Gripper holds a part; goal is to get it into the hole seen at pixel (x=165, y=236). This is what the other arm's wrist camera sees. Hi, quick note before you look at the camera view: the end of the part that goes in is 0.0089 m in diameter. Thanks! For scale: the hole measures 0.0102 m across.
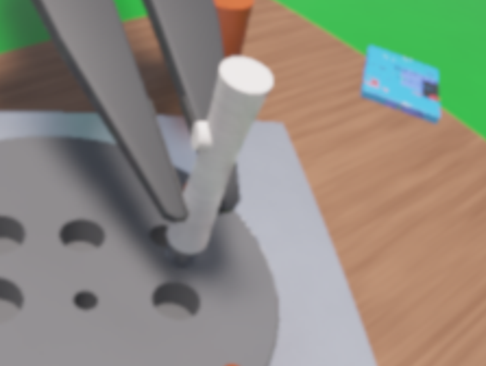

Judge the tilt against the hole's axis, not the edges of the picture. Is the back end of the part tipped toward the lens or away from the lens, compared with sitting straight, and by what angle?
Toward the lens, 8°

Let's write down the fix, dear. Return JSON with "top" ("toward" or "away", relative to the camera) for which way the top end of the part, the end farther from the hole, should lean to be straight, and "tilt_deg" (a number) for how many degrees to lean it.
{"top": "away", "tilt_deg": 8}

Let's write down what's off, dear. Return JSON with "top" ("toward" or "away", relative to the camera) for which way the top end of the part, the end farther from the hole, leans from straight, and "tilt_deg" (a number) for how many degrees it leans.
{"top": "toward", "tilt_deg": 8}

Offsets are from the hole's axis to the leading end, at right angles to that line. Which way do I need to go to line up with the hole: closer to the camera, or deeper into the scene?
Deeper into the scene.

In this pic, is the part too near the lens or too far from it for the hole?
Too near

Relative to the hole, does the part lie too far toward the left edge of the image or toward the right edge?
It lies too far toward the right edge.

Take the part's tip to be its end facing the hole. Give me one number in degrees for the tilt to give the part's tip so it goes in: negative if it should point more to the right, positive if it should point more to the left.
-4°

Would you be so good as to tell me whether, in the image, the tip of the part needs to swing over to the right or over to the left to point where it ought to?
It needs to swing 4° over to the right.

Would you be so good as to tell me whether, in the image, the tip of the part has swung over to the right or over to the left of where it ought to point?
It has swung 4° over to the left.
